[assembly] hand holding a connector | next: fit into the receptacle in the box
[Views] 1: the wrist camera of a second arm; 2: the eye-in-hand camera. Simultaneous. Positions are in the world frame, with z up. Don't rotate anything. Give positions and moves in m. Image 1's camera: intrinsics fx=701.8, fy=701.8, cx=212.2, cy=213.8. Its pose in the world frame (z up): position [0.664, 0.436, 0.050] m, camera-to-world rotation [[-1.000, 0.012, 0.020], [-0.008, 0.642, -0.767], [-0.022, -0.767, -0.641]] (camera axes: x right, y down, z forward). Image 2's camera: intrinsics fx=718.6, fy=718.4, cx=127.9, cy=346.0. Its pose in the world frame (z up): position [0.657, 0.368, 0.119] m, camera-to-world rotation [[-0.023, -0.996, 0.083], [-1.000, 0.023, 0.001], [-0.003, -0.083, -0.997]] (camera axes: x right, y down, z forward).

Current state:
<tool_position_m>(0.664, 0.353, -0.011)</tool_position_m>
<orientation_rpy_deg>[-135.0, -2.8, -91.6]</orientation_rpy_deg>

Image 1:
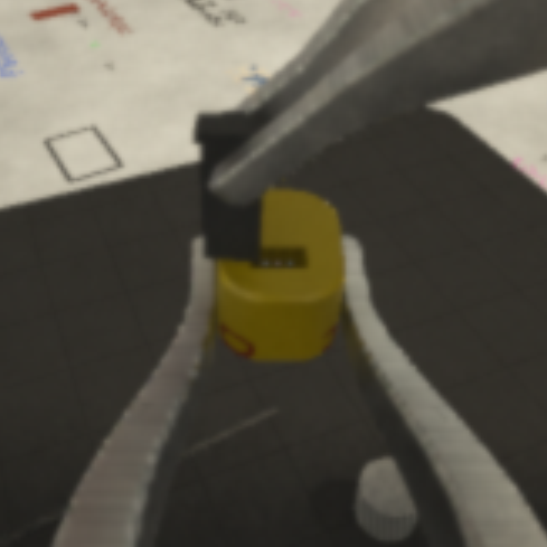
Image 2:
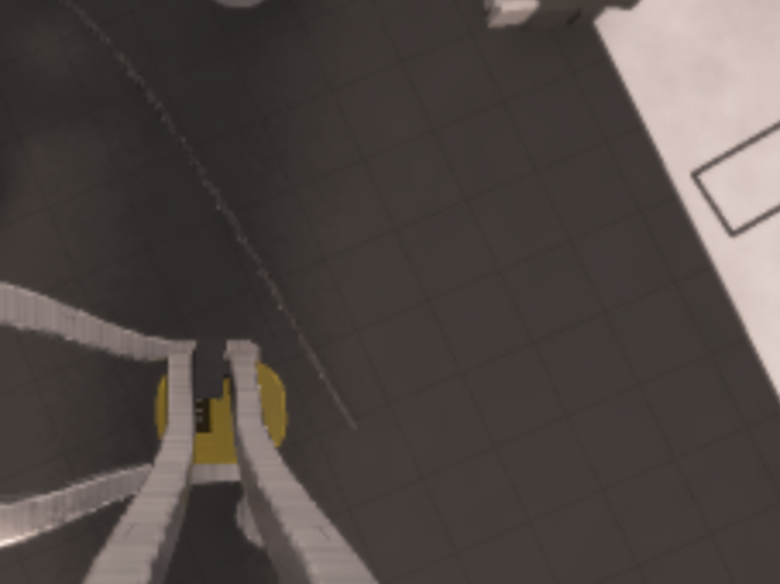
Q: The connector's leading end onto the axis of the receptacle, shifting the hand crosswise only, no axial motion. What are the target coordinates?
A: (0.657, 0.354, -0.011)
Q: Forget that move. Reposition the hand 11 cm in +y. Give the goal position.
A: (0.664, 0.463, -0.011)
